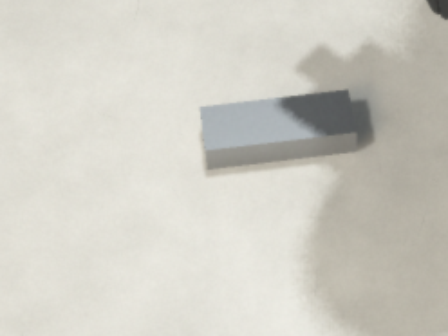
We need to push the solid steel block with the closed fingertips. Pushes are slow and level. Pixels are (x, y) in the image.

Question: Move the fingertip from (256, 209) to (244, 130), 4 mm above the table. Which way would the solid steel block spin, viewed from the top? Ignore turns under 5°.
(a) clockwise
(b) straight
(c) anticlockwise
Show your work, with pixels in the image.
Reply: In the image, it goes mostly up.
The center of mass is at (278, 129).
The push's line passes left of the center of mass.
Pushing up, left of the center of mass, turns it clockwise.
Answer: a
